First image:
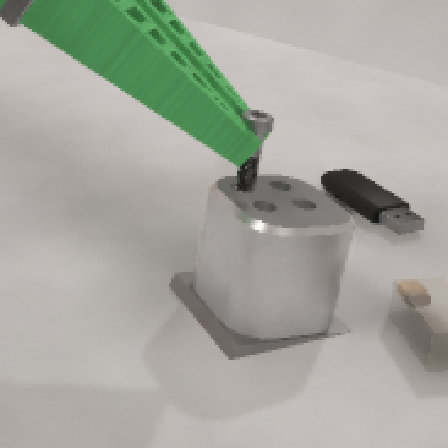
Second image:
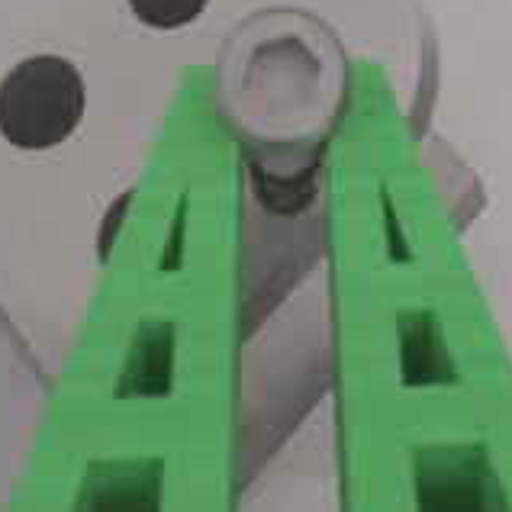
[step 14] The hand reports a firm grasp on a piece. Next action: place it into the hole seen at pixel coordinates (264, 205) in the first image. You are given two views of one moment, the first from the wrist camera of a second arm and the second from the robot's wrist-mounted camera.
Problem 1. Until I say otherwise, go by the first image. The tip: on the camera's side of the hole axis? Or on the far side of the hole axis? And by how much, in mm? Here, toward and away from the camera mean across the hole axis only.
far side, 0.4 mm

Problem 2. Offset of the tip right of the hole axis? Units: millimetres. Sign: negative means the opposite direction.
-6.5
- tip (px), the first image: [244, 189]
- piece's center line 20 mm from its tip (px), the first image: [256, 125]
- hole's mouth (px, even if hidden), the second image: [275, 106]
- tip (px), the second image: [284, 178]
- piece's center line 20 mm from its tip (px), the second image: [282, 91]
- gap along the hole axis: 3.8 mm
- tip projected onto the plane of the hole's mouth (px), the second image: [284, 192]
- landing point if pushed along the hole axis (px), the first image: [242, 201]
